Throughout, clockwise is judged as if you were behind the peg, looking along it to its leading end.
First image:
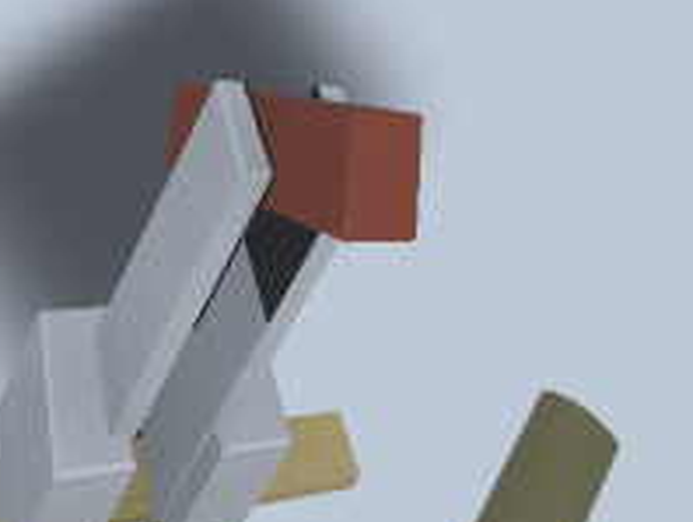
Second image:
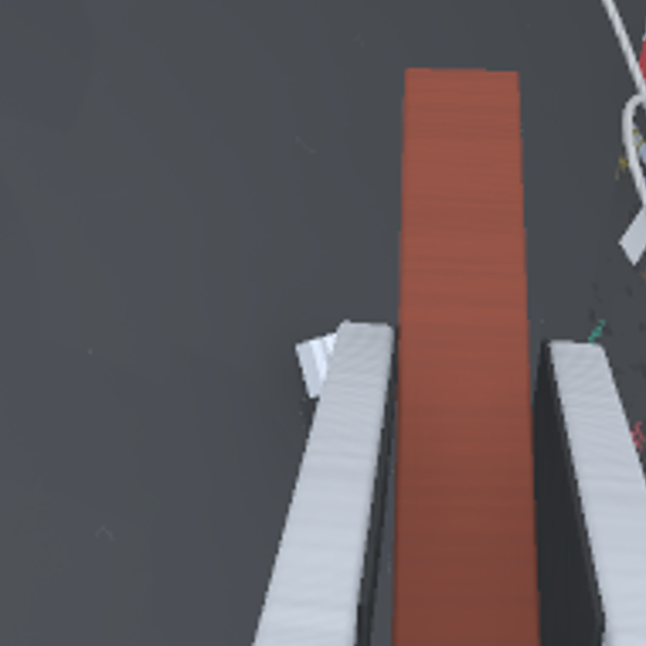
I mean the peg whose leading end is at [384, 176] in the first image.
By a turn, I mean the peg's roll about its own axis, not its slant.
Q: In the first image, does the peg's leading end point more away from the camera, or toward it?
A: Toward
